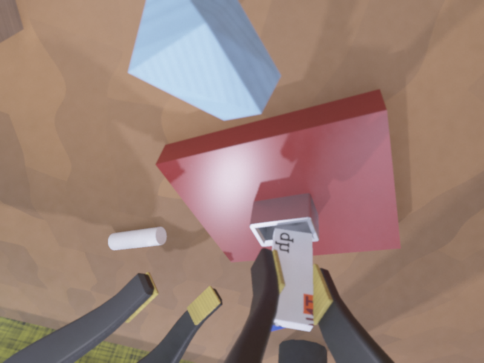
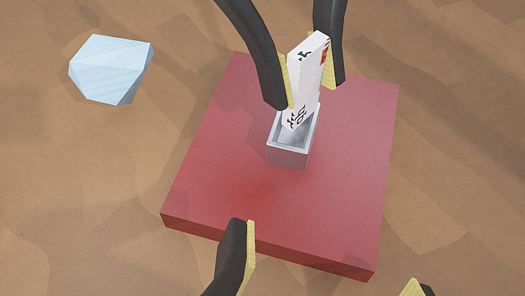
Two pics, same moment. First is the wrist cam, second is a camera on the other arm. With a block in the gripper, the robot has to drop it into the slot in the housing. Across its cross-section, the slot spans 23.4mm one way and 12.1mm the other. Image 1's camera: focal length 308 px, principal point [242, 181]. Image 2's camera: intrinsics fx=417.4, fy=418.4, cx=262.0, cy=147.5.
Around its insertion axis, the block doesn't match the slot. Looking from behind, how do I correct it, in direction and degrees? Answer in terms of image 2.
Counter-clockwise by 26°

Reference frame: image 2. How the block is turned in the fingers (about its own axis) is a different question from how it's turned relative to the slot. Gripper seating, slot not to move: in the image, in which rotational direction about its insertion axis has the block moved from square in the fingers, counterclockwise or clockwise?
Counterclockwise

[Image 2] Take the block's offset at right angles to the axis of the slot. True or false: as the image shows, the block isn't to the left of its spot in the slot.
True

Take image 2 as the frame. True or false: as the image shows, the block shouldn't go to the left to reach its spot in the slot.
False

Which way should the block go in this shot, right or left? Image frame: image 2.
It should go left.

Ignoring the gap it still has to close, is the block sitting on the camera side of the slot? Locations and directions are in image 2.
No

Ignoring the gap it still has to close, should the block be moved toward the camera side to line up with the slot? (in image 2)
Yes
